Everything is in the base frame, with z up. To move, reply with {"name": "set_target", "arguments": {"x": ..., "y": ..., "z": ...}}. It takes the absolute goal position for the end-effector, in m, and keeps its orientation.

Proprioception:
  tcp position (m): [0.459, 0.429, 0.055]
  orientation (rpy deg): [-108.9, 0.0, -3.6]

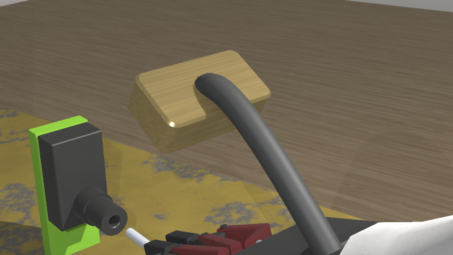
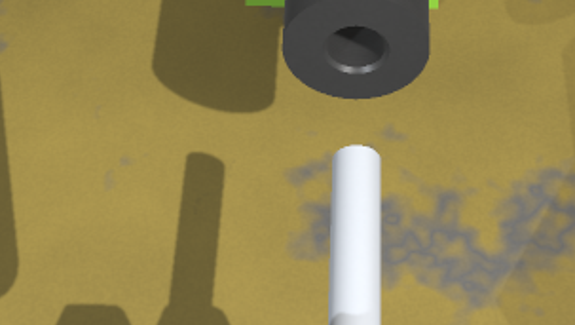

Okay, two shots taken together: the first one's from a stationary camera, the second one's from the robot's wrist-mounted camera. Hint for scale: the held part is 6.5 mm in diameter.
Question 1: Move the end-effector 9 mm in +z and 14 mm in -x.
{"name": "set_target", "arguments": {"x": 0.445, "y": 0.429, "z": 0.064}}
